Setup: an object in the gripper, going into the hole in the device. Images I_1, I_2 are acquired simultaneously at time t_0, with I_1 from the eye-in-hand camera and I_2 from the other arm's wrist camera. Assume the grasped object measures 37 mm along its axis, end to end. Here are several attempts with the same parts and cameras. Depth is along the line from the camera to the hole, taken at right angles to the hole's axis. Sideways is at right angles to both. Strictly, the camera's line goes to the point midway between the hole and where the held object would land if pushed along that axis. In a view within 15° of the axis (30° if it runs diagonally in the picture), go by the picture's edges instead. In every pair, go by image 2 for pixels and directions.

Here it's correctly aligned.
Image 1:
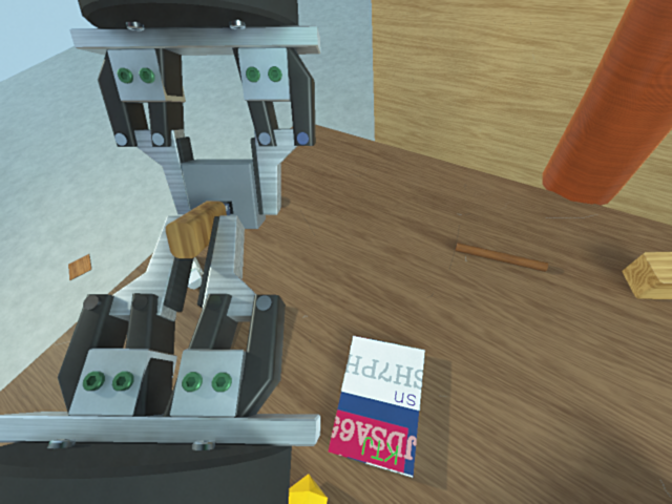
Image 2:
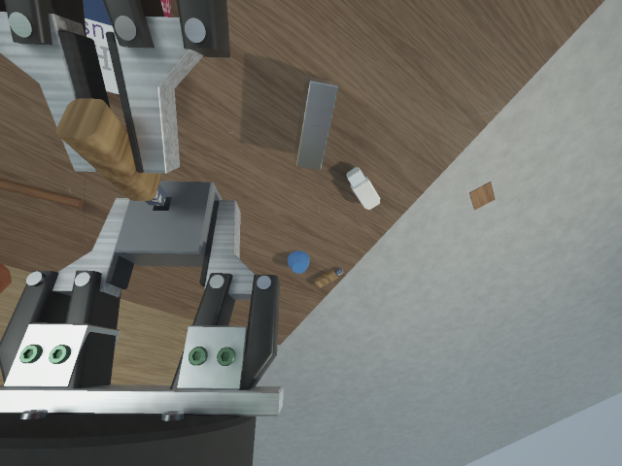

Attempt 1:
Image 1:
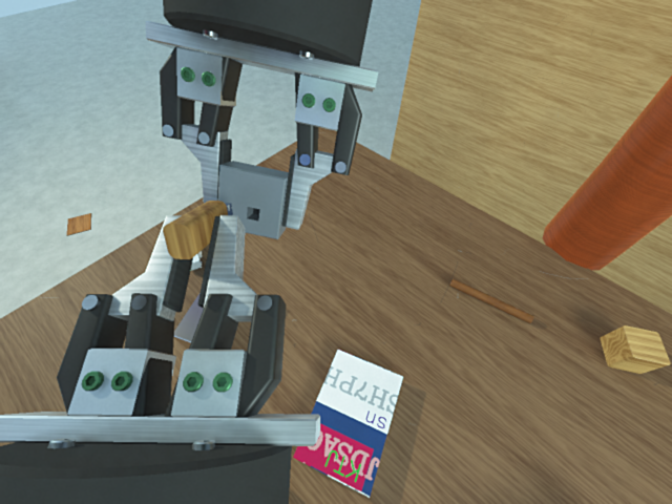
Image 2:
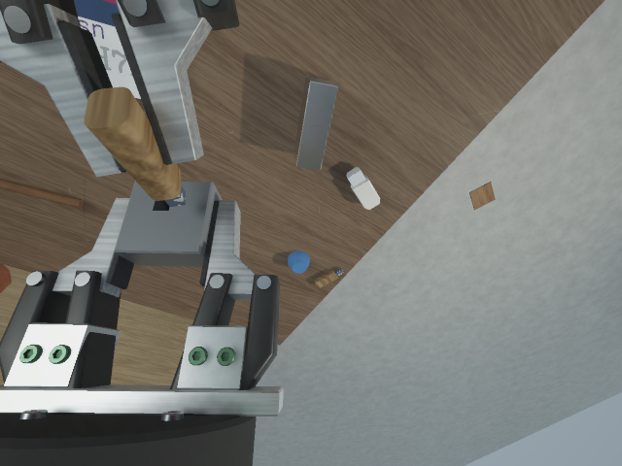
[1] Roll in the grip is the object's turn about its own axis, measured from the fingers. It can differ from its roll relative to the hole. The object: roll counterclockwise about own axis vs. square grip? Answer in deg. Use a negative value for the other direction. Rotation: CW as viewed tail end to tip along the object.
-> 0

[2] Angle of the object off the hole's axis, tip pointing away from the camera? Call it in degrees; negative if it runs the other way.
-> -1

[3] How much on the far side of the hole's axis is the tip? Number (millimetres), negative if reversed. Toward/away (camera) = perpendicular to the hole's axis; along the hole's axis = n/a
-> -8.2
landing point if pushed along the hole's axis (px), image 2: (186, 210)

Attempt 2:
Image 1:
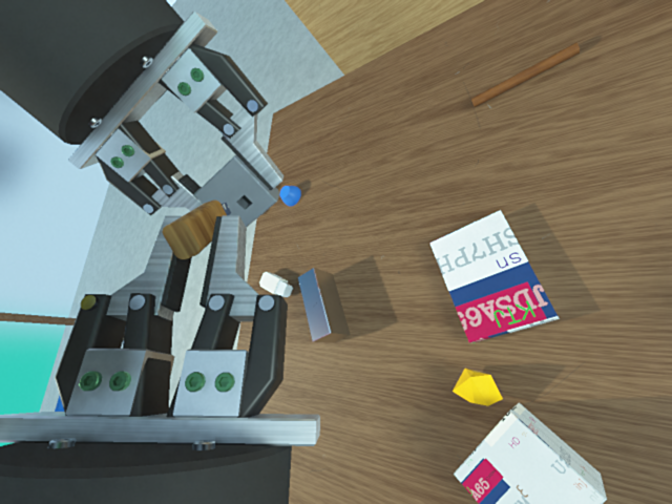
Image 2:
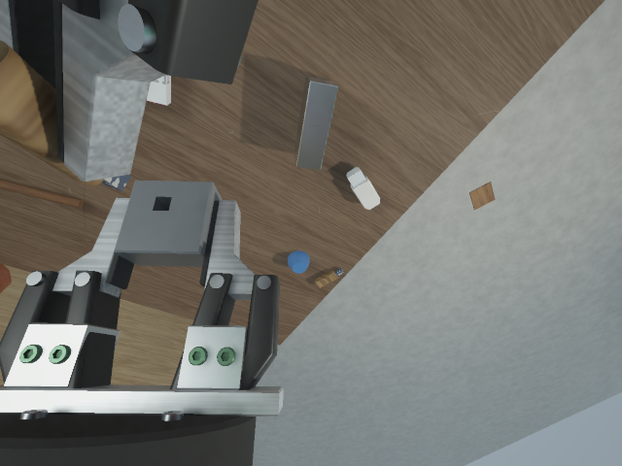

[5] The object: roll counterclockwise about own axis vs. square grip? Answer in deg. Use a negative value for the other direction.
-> 19

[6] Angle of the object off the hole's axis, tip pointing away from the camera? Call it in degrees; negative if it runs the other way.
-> 4

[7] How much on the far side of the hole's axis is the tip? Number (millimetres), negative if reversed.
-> -3.5
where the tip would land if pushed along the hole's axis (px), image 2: (158, 217)
